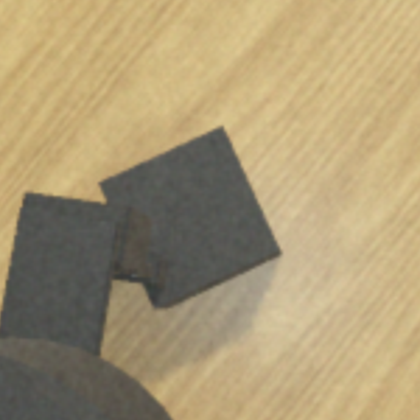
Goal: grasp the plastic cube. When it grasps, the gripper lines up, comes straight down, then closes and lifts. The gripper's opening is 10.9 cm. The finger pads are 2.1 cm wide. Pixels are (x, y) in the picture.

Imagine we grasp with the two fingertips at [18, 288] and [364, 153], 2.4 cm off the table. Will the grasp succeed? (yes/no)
yes
